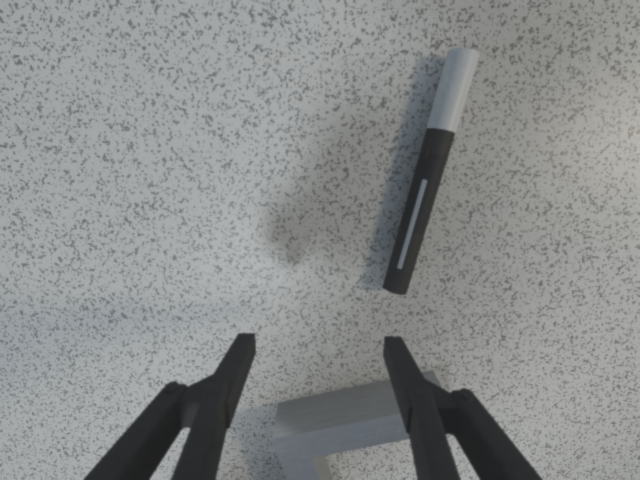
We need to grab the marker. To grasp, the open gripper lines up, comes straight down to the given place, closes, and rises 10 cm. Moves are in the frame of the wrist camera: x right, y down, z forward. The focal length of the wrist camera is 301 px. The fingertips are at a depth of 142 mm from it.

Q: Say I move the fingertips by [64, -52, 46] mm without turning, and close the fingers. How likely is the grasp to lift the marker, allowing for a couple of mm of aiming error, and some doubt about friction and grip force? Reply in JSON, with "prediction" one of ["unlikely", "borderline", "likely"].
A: {"prediction": "borderline"}

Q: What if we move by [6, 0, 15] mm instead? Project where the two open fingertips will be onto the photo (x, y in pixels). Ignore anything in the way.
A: [273, 333] and [389, 336]

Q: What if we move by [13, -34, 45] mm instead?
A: [291, 263] and [388, 266]

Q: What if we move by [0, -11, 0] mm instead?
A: [255, 320] and [383, 323]

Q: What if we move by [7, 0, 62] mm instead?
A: [285, 311] and [373, 313]

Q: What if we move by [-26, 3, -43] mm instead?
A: [149, 396] and [331, 400]

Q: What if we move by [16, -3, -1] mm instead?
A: [289, 338] and [417, 341]

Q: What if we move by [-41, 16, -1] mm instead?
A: [166, 378] and [294, 381]

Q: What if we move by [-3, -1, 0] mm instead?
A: [249, 342] and [377, 345]
